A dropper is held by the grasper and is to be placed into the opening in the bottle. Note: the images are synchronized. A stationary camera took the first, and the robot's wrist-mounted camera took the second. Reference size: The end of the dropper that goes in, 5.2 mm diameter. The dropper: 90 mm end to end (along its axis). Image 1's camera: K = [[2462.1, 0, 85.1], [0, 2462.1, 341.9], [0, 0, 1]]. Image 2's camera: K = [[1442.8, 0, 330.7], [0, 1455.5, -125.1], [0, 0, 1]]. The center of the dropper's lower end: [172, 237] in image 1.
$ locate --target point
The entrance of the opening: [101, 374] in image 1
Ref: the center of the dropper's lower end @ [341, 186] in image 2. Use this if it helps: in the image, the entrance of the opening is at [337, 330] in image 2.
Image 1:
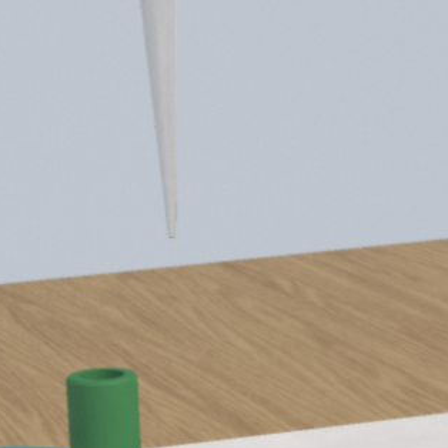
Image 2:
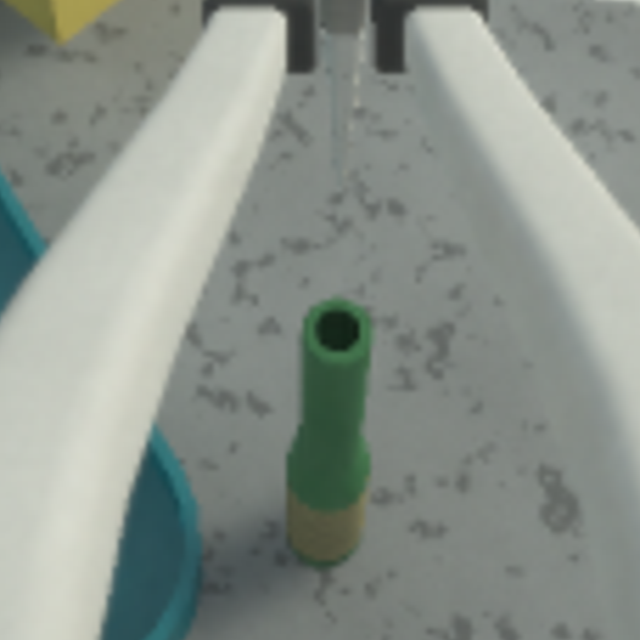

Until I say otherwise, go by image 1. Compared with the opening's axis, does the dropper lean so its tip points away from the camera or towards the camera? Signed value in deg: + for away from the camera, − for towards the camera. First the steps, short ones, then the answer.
If it were straight, the dropper would be seen about 81° from end-on
It's seen about 82° from end-on
Its back end leans 82 - 81 = 1° away from the camera, so its tip points towards the camera
=> -1

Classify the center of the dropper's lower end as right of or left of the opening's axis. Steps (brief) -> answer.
Tip at [172, 237], opening at [101, 374]
Gap along the axis ≈ 17.4 mm
Pushed straight in, it lands at [178, 362]
Its miss has a component of 77.0 px right
Scale that way ≈ 7.37 px/mm
Offset = 77.0 / 7.37 = 10.4 mm
=> right

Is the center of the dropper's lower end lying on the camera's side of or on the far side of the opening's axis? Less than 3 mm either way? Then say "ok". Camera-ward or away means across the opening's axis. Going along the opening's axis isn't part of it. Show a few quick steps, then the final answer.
Image 1: tip at [172, 237], opening at [101, 374]
Image 2: tip at [341, 186], opening at [337, 330]
Let g be the gap along the axis, d the offset away from image 1's camera, and s the offset to the right in image 1
s ≈ 10.4 mm
In image 1 it looks 18.0 mm out along the axis: 0.98 g + 0.22 d = 18.0
In image 2 it looks -0.8 mm across the axis (right is positive): -0.93 d + 0.38 s = -0.8
Solving: g = 17.2 mm, d = 5.1 mm
=> far side

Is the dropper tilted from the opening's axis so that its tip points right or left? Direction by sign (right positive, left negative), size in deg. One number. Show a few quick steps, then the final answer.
Tip at [172, 237]
20 mm back along its center line: [163, 89]
If it were straight, that would be at [165, 89]
The difference has a component of 1.9 px left
At about 7.48 px/mm, that's 1.9 / 7.48 = 0.3 mm
Its back end leans asin(0.3 / 20) = 1° that way, so its tip points right
=> +1
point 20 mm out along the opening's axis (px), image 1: [93, 228]
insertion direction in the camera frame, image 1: [0.05, 0.98, 0.20]
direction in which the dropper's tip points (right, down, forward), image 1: [0.07, 0.98, 0.18]
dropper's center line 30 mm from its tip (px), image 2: [342, 48]
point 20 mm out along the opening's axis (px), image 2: [342, 255]
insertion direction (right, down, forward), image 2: [-0.03, 0.69, 0.72]
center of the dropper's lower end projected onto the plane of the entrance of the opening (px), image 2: [337, 252]
